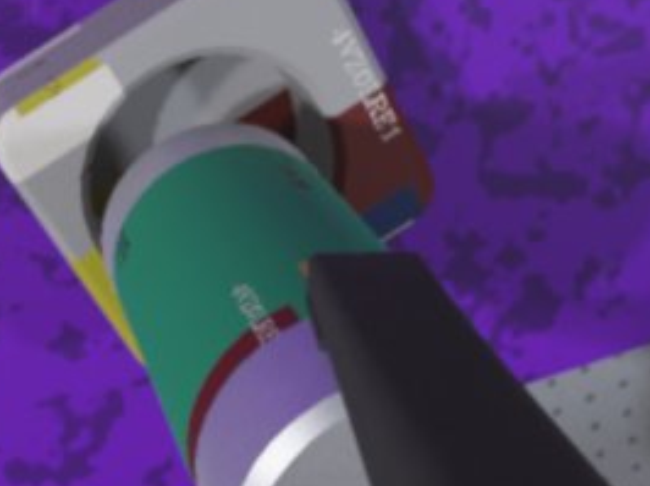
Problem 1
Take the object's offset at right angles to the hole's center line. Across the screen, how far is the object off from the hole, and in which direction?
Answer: 2.6 mm to the left
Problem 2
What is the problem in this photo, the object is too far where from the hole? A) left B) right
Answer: A
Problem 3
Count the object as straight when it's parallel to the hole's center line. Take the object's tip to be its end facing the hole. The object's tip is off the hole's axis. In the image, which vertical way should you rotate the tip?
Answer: Down
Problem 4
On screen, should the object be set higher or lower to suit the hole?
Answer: higher
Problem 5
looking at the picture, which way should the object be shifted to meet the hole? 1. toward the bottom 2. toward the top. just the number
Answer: 2
